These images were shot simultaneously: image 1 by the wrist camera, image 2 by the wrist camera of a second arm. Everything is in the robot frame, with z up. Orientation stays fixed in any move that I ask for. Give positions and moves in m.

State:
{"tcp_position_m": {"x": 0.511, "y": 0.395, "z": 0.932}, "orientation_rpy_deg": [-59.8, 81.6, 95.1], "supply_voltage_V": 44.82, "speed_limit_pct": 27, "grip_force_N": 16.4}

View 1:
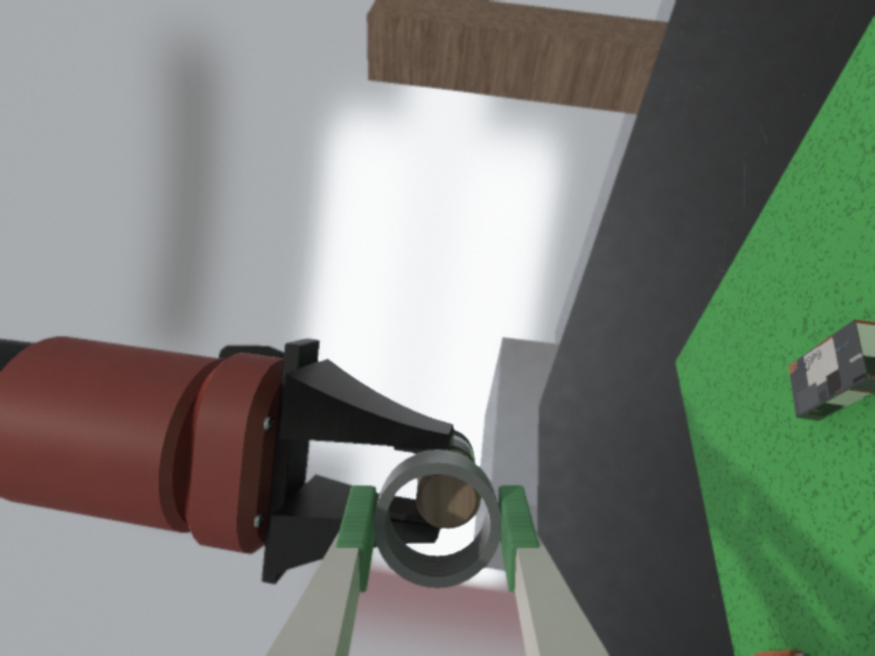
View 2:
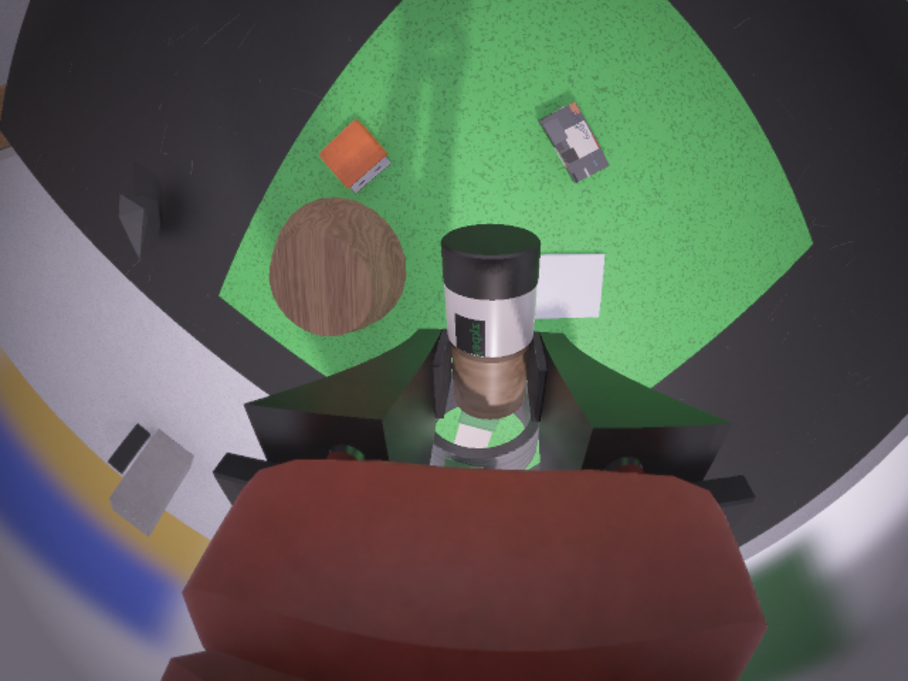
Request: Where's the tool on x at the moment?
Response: 0.511 m
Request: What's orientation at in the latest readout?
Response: [-59.8, 81.6, 95.1]
